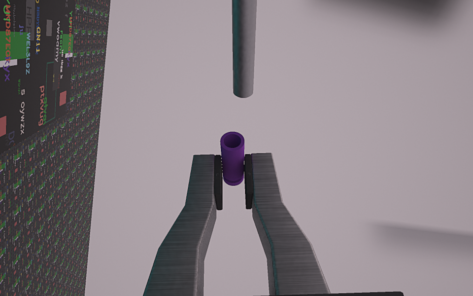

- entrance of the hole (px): (232, 140)
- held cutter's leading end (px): (243, 93)
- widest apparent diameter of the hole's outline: 18 px
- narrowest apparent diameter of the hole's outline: 14 px
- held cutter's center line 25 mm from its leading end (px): (244, 9)
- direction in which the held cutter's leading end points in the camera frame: [0.00, 0.70, 0.71]
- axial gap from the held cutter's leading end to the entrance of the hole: 22.8 mm
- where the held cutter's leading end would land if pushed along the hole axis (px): (242, 139)
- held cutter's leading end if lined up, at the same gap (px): (231, 94)

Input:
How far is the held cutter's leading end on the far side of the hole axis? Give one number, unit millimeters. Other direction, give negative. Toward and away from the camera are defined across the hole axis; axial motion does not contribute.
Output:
0.4

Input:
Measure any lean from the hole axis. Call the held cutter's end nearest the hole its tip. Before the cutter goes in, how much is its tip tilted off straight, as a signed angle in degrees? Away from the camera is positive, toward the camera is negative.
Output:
-8.1°

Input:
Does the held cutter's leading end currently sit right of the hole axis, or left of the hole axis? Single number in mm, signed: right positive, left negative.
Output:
3.6

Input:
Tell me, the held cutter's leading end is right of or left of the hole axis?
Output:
right
